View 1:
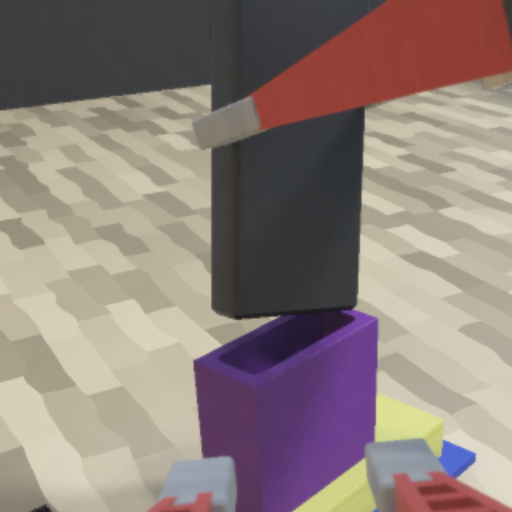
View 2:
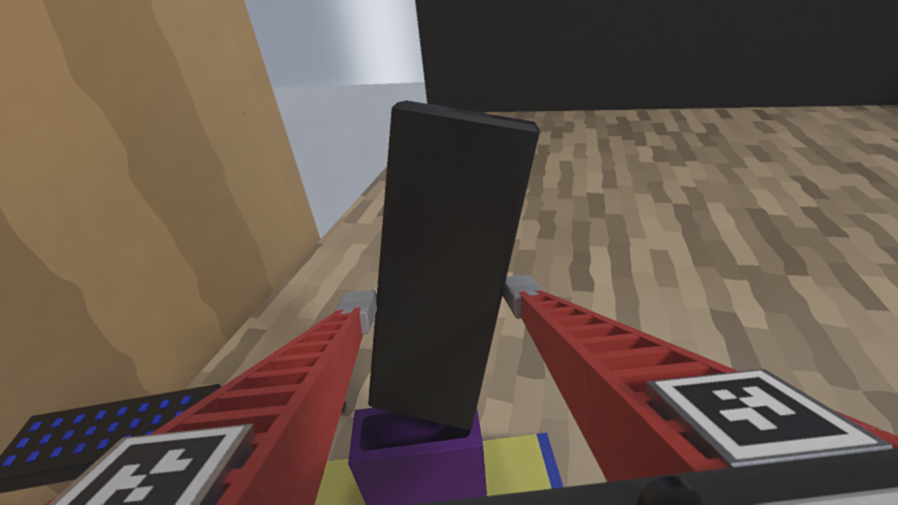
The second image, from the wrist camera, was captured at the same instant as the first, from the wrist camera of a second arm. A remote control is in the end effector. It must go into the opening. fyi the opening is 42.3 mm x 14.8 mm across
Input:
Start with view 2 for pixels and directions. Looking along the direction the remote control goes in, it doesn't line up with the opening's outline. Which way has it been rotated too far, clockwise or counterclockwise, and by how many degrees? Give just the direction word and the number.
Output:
clockwise 14

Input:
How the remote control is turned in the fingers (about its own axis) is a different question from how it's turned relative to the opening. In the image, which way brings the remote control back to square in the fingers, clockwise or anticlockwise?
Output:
anticlockwise

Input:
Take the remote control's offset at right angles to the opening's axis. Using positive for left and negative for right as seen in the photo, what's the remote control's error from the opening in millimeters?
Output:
-4 mm

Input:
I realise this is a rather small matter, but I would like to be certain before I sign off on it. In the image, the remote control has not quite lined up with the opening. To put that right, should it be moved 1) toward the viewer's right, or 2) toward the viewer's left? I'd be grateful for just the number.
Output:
2

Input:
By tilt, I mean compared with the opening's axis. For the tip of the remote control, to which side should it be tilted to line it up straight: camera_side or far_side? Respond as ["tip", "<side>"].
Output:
["tip", "far_side"]

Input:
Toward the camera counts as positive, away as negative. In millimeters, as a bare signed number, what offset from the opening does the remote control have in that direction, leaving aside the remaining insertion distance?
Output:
-3

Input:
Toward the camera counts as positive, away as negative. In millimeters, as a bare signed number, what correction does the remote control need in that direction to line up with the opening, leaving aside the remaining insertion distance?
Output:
3

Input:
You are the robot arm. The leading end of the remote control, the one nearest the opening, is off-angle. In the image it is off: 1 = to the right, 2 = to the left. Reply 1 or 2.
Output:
2
